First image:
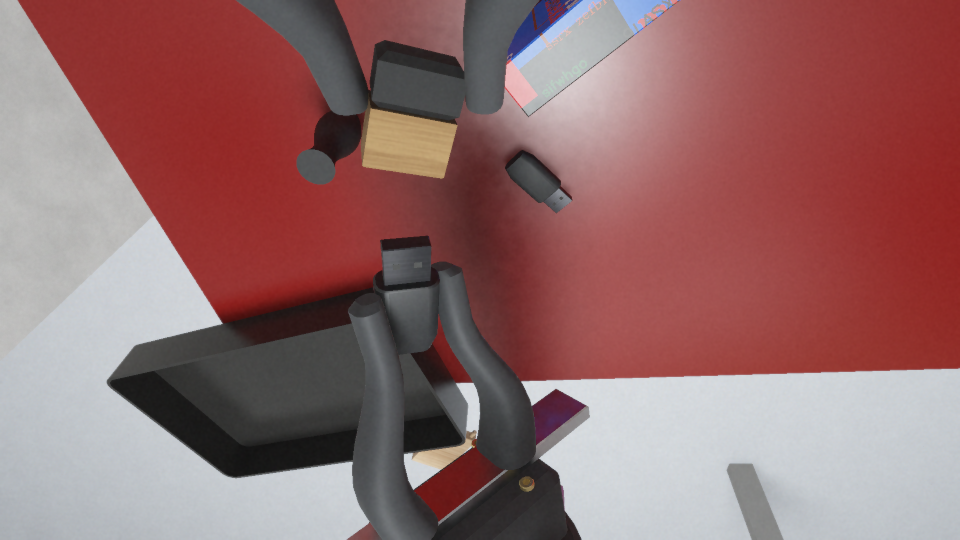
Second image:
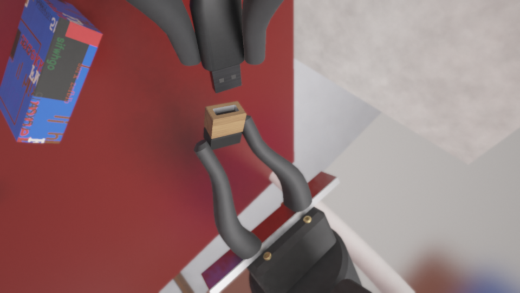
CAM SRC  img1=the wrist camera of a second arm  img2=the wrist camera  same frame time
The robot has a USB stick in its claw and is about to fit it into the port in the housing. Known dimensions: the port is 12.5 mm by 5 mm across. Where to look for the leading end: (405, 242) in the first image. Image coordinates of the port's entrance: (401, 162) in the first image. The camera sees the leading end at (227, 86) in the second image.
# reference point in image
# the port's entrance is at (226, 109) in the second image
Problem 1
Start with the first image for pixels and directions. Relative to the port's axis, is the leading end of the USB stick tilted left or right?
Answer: Left
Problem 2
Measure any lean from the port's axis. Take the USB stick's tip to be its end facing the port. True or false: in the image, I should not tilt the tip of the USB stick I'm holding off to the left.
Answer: True
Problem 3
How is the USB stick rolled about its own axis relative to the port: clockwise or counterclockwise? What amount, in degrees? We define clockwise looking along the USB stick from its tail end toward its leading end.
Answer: 2° clockwise
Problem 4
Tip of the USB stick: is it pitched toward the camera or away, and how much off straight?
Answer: Toward, 7°
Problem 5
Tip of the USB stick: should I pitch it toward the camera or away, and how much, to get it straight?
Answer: Away, 7°
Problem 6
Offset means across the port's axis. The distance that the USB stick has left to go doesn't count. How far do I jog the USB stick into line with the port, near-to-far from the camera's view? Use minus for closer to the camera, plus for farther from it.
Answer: +4.2 mm
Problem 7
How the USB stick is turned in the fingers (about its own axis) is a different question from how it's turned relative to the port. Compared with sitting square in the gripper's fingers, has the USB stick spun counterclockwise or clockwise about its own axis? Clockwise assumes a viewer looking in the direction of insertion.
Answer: Counterclockwise
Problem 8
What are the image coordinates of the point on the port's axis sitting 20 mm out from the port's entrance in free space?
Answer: (387, 234)
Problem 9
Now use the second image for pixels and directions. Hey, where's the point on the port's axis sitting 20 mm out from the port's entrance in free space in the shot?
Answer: (231, 75)
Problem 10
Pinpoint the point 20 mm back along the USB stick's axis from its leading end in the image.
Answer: (221, 43)
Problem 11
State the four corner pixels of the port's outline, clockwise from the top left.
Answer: (212, 108), (235, 104), (239, 111), (216, 115)
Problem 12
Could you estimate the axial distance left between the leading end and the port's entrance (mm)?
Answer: 18.4
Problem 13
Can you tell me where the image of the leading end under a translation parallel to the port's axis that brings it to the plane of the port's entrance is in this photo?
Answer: (223, 118)
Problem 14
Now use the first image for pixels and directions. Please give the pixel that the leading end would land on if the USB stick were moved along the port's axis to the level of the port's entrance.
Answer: (421, 175)
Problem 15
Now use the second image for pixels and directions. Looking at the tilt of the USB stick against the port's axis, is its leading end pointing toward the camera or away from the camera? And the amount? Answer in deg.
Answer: 2° away
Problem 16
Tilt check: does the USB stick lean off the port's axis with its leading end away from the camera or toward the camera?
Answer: Away
